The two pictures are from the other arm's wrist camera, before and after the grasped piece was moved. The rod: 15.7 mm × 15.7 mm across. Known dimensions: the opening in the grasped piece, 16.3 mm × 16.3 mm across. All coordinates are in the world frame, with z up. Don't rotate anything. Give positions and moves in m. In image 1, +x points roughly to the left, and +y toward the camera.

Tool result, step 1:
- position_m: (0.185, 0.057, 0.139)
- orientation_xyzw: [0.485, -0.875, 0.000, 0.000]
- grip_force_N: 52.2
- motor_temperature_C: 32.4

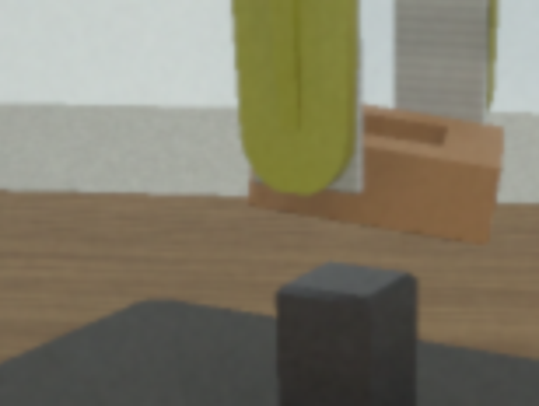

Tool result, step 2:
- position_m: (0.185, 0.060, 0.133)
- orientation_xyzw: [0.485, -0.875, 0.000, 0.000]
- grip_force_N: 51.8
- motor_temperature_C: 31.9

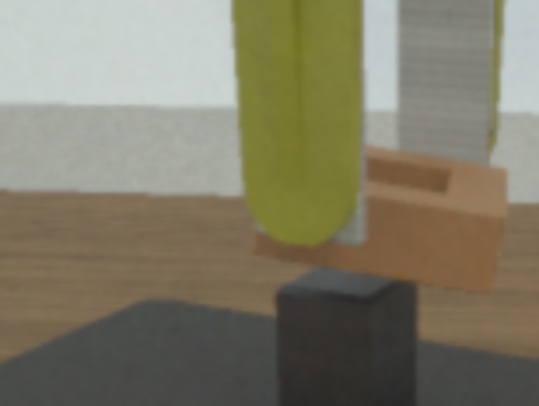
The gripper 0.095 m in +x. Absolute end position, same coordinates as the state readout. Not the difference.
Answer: (0.280, 0.060, 0.133)
